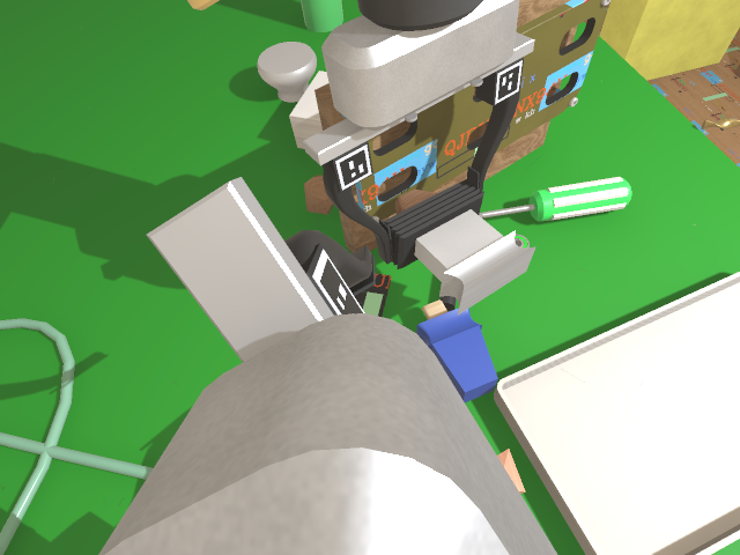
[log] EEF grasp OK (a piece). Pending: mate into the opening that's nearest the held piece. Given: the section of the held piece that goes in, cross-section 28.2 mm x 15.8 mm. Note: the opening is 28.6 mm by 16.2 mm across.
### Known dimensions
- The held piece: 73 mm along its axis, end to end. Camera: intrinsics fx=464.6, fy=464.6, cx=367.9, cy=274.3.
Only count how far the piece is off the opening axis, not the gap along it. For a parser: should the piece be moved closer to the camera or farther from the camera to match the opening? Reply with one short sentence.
It should be moved closer to the camera.
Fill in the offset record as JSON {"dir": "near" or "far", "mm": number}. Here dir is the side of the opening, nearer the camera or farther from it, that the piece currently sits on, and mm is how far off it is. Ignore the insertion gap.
{"dir": "far", "mm": 4.8}
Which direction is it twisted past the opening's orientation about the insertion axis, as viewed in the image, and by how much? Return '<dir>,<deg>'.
clockwise,6
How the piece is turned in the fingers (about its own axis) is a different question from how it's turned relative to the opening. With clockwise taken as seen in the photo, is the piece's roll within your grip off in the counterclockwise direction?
No
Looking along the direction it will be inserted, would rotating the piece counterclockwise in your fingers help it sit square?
Yes
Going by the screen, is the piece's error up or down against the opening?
The error is down on the screen.
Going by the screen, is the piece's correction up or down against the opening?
The correction is up on the screen.
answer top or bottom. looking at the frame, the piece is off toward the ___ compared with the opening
bottom
